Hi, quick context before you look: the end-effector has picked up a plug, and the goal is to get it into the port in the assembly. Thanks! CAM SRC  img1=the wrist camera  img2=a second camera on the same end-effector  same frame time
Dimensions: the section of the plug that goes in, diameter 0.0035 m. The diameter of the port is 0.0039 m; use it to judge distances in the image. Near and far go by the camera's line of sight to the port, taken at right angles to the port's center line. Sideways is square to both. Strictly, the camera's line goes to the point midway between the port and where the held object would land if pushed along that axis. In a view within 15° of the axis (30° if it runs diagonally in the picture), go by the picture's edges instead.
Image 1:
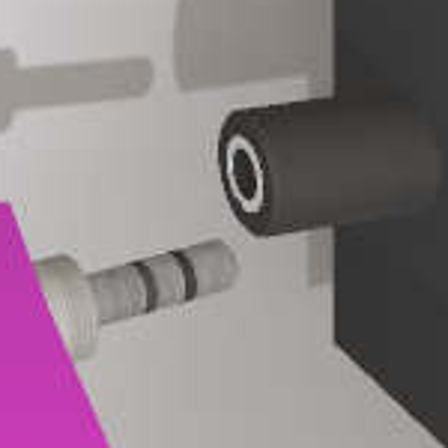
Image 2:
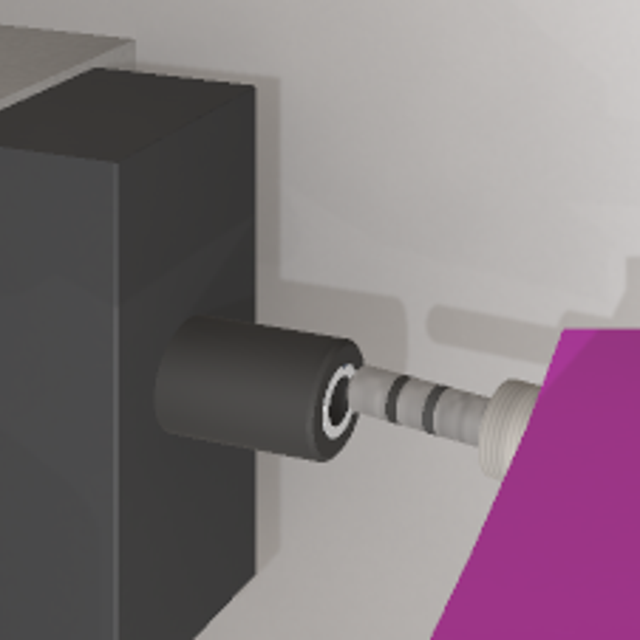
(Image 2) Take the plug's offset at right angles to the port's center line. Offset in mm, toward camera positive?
6.2 mm
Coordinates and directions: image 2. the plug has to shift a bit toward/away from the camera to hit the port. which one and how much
away, 6.2 mm
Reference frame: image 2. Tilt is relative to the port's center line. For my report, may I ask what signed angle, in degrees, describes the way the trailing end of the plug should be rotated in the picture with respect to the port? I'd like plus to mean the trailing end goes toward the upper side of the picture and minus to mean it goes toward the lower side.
+4°
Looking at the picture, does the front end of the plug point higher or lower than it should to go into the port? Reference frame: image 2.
higher
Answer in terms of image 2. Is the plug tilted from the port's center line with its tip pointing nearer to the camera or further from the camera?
further
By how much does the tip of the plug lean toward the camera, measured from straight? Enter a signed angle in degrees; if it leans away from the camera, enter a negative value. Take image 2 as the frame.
-7°
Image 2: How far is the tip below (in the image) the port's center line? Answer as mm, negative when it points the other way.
-1.2
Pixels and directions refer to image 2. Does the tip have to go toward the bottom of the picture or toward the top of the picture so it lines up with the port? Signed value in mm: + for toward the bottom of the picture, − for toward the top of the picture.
+1.2
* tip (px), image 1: x=227, y=262
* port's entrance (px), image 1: x=244, y=173
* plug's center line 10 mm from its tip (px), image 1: x=118, y=293
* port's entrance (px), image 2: x=340, y=400
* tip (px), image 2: x=356, y=386
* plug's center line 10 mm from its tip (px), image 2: x=459, y=415
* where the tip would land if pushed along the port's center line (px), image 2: x=310, y=378
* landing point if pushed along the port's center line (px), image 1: x=276, y=253
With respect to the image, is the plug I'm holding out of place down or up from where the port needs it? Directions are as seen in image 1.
down
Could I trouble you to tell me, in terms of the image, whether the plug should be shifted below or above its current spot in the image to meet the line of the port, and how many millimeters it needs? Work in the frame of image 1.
Above, 5.9 mm
